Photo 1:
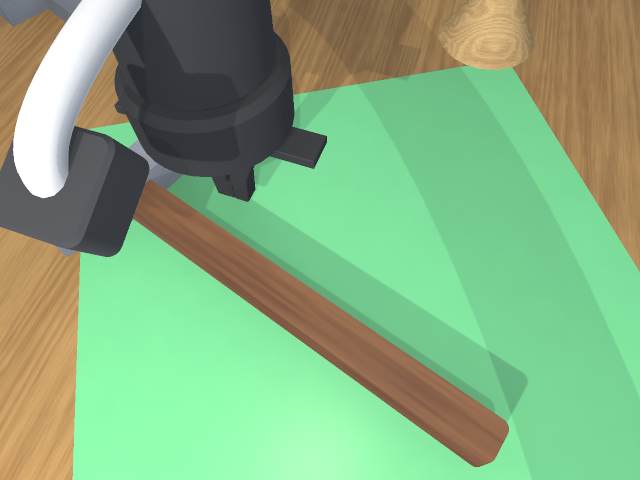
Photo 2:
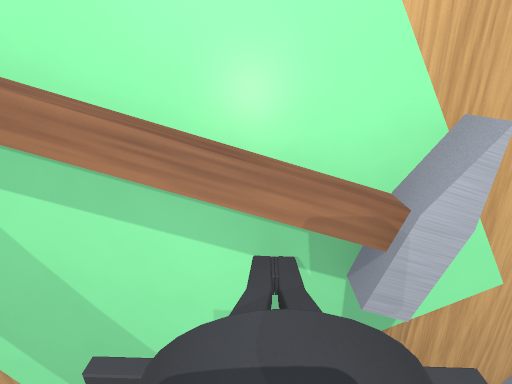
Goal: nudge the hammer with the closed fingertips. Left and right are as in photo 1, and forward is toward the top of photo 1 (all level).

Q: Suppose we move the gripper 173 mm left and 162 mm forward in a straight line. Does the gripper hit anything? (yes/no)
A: yes
